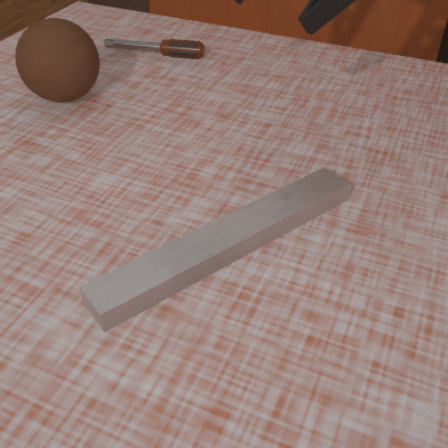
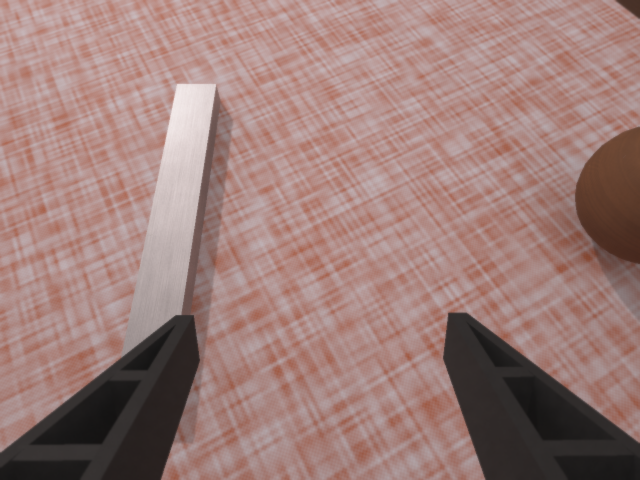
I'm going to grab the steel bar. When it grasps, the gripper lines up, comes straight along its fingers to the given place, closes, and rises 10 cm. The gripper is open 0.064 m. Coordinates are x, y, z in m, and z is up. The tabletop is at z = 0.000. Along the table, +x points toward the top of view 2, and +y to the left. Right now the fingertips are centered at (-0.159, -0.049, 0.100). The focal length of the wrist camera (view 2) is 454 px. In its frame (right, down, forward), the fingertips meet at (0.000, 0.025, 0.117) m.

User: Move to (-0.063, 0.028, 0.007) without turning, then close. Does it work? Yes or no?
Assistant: Yes

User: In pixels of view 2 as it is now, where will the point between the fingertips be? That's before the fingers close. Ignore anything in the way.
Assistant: (176, 207)

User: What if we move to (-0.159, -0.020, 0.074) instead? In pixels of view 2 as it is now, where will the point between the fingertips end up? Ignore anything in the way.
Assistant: (227, 359)

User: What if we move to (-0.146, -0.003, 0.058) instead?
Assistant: (190, 334)

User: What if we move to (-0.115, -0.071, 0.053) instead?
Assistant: (377, 259)

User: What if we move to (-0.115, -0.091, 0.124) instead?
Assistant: (484, 140)

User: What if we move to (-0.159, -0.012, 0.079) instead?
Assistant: (197, 355)

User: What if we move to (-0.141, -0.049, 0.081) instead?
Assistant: (321, 296)
